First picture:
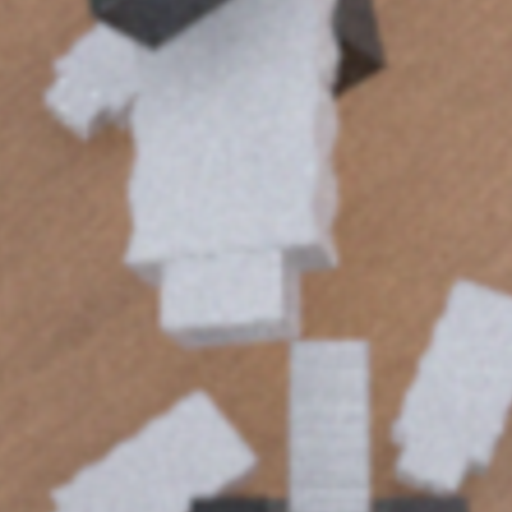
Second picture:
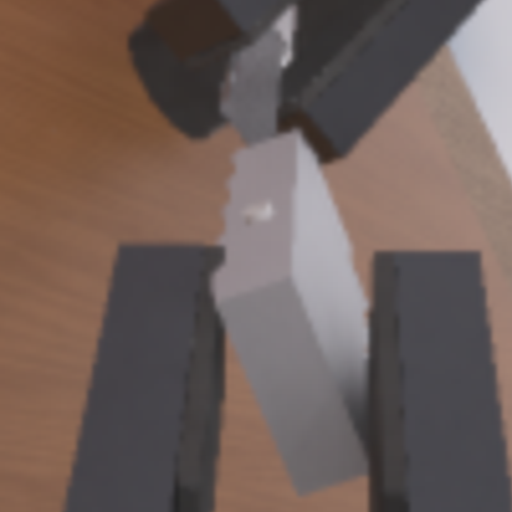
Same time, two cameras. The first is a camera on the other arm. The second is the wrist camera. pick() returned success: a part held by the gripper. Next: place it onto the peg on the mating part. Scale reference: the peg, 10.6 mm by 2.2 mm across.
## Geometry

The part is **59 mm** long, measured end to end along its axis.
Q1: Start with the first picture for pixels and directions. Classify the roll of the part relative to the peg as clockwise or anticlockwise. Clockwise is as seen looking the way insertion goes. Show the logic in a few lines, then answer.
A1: Across its leading end, its midline runs from (171, 340) to (290, 328)
Matched to the peg, that would run from (167, 334) to (293, 334)
So it's rolled about 16° clockwise
Answer: Clockwise
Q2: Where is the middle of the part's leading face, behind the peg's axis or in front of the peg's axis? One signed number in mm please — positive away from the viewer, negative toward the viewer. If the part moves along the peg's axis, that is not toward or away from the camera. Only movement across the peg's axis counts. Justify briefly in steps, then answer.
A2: The first picture: leading end at (230, 334), peg at (329, 343)
The second picture: leading end at (302, 205), peg at (246, 131)
Let g be the gap along the axis, d the offset away from the first picture's camera, and s the offset to the right in the first picture
s ≈ -13.3 mm
In the first picture it looks 1.2 mm out along the axis: 0.95 g - 0.32 d - 0.01 s = 1.2
In the second picture it looks 9.3 mm out along the axis: 0.3 g + 0.71 d - 0.64 s = 9.3
Solving: g = 1.3 mm, d = 0.6 mm
Answer: +0.6
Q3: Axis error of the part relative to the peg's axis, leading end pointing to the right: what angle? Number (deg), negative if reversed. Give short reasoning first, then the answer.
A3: Leading end at (230, 334)
30 mm back along its center line: (234, 131)
If it were straight, that would be at (234, 131)
The difference has a component of 0.0 px to the left
At about 7.14 px/mm, that's 0.0 / 7.14 = 0.0 mm
Its rear end leans asin(0.0 / 30) = 0° that way
Answer: 0
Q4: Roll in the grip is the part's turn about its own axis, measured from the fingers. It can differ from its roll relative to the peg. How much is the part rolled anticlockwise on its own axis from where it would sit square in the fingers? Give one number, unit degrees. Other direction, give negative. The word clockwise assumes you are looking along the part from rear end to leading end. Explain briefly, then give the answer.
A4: Across its leading end, its midline runs from (171, 340) to (290, 328)
Square in the fingers, that would run from (184, 346) to (278, 321)
So it's rolled about 22° anticlockwise
Answer: +22
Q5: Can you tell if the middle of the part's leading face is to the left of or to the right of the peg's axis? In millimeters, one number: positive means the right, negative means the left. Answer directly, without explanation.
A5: -13.3
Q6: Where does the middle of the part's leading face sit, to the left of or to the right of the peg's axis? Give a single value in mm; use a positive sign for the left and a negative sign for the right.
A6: +13.3
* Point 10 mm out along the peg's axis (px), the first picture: (329, 274)
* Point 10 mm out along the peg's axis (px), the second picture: (243, 153)
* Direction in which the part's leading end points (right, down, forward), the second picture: [0.02, -0.32, 0.95]
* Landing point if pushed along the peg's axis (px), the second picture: (302, 202)
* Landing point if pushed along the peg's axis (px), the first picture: (230, 344)
